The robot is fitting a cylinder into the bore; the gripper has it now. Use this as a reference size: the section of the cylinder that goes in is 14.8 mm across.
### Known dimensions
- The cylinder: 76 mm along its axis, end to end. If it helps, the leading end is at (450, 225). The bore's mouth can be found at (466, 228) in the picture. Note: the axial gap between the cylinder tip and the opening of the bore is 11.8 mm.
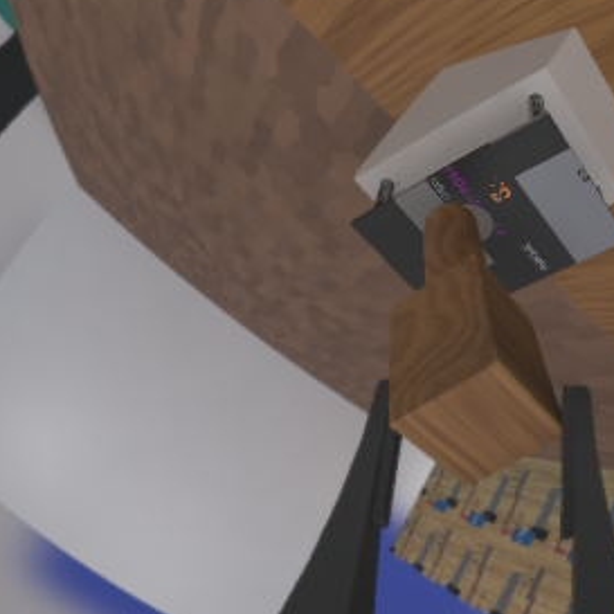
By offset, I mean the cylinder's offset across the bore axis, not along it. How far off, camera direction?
9.8 mm too close to the camera.
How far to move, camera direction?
9.8 mm away from the camera.
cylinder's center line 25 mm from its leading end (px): (456, 272)
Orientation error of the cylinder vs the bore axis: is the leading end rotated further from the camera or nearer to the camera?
further
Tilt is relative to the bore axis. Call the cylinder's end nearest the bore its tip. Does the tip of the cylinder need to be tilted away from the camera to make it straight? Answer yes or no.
no
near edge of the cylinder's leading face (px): (451, 206)
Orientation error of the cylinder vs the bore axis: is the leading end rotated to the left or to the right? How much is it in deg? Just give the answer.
6.1° left
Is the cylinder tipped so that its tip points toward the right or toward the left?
Its tip points toward the left.
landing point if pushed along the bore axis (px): (452, 200)
